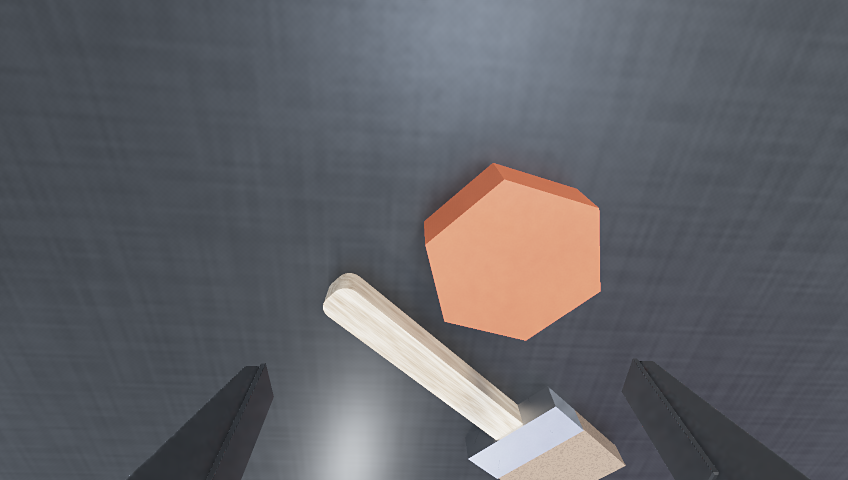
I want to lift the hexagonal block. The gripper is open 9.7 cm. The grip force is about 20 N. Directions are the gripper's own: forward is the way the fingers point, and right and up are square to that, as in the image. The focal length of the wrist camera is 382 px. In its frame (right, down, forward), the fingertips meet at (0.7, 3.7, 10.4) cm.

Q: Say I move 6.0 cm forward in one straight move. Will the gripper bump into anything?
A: Yes

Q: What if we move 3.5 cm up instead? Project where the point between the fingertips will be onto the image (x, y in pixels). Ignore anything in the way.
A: (458, 267)

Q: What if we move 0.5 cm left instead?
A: (431, 378)

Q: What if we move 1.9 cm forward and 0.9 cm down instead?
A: (444, 352)

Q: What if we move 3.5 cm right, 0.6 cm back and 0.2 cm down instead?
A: (585, 399)
